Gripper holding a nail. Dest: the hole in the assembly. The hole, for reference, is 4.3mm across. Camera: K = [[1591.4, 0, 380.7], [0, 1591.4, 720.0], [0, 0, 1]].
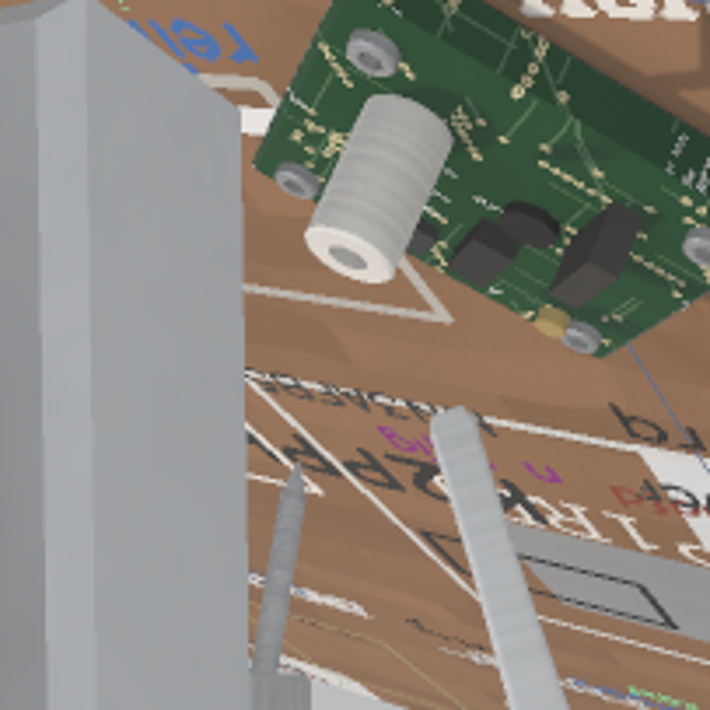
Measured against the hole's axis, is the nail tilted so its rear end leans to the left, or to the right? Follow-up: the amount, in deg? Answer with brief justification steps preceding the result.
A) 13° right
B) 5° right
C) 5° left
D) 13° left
Tip at x=298, y=462
20 mm back along its center line: x=269, y=639
If it were straight, that would be at x=219, y=637
The difference has a component of 44.9 px to the right
At about 10.06 px/mm, that's 44.9 / 10.06 = 4.5 mm
Its rear end leans asin(4.5 / 20) = 13° that way, so its tip points to the left
Answer: A
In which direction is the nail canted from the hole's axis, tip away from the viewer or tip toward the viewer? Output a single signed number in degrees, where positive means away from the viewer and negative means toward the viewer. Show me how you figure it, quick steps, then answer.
If it were straight, the nail would be seen about 75° from end-on
It's seen about 61° from end-on
Its rear end leans 75 - 61 = 14° toward the viewer, so its tip points away from the viewer
Answer: 14
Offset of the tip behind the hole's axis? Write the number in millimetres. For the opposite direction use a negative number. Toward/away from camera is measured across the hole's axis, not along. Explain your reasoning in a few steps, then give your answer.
Tip at x=298, y=462, hole at x=347, y=258
Gap along the axis ≈ 19.7 mm
Pushed straight in, it lands at x=374, y=294
Its miss has a component of 21.2 px away from the viewer
Scale that way ≈ 3.72 px/mm
Offset = 21.2 / 3.72 = 5.7 mm
Answer: 5.7
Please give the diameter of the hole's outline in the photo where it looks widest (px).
43 px
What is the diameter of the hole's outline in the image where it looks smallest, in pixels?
16 px
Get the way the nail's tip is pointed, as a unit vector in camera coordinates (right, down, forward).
[0.13, -0.93, 0.35]
